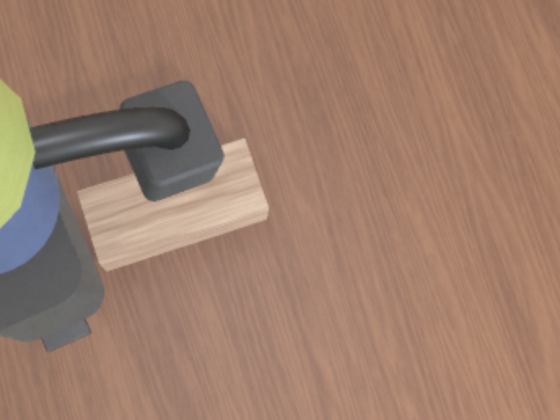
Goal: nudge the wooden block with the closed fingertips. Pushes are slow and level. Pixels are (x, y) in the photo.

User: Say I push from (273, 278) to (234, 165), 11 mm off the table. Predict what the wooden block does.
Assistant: It slides, and turns counterclockwise by about 40° (seen from above).
